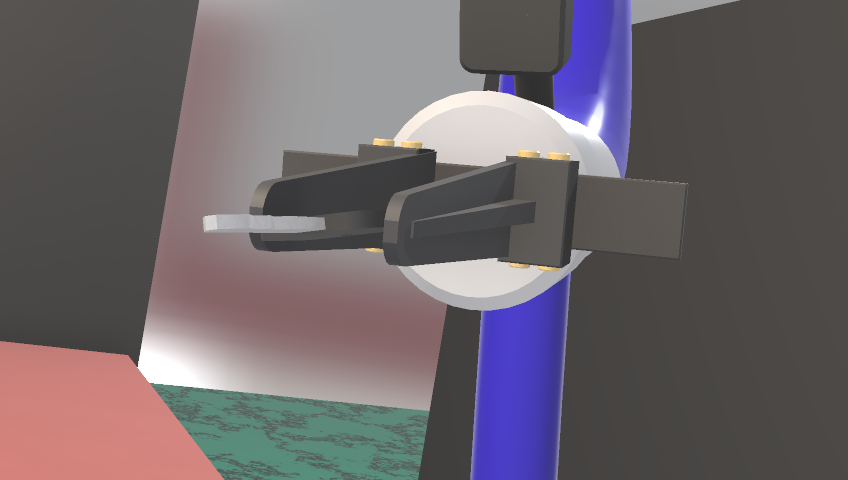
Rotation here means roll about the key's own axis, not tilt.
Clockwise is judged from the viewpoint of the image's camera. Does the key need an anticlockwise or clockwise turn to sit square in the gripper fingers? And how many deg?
12° clockwise

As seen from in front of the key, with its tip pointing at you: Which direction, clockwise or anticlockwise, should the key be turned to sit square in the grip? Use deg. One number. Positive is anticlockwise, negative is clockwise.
-12

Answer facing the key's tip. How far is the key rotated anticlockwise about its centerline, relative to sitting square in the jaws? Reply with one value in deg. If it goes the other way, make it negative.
12
